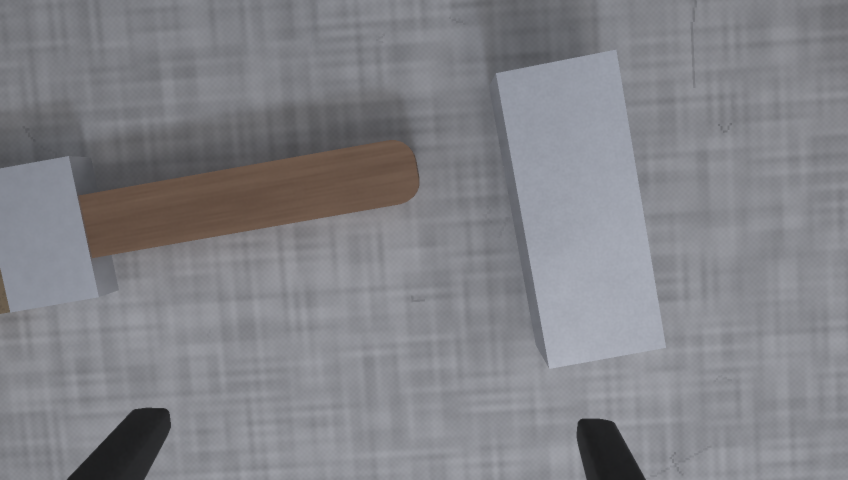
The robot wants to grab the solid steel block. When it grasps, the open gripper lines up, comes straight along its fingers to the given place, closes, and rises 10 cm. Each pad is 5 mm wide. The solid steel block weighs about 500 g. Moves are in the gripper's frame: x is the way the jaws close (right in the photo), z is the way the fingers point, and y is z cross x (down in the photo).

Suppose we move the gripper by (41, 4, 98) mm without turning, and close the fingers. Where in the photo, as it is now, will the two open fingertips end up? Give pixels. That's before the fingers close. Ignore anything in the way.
(433, 238) and (660, 242)

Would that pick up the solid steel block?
Yes.

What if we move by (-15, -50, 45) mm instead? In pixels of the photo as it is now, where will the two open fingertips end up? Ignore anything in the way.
(149, 66) and (480, 71)

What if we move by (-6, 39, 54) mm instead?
(238, 429) and (500, 436)
